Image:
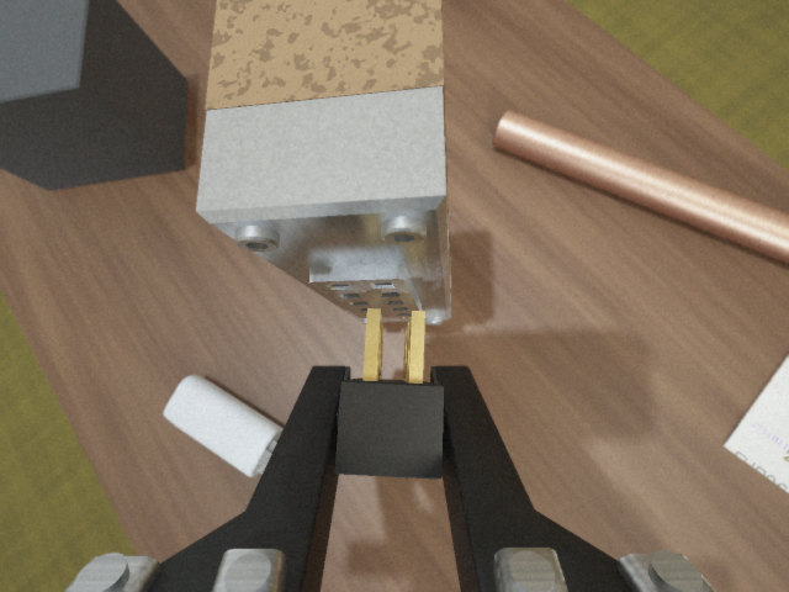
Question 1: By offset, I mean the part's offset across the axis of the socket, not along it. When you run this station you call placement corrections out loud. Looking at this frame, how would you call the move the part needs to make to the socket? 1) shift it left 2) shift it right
1

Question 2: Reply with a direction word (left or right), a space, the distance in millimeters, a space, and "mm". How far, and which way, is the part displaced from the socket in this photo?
right 4.1 mm

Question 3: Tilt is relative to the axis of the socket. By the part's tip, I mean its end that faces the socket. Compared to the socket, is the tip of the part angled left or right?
Right.
